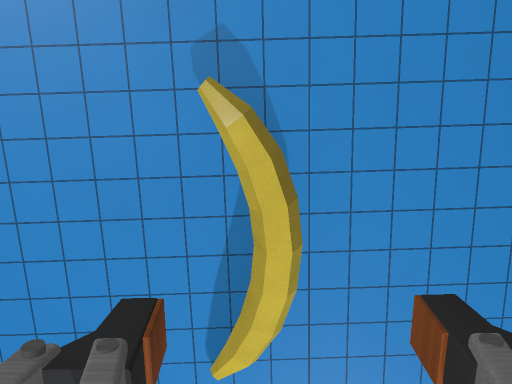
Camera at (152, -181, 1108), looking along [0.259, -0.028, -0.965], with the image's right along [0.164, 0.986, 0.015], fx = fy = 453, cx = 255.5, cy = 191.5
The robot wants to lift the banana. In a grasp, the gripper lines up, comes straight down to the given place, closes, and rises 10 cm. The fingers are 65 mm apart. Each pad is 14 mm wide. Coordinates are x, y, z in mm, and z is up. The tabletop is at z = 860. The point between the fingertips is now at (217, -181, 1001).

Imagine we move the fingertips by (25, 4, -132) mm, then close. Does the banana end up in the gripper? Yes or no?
Yes

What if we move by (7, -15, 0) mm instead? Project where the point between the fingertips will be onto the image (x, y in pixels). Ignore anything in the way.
(238, 352)

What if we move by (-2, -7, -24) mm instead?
(259, 276)

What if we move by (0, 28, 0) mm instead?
(395, 304)

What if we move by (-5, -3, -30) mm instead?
(270, 257)

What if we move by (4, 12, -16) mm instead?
(325, 298)
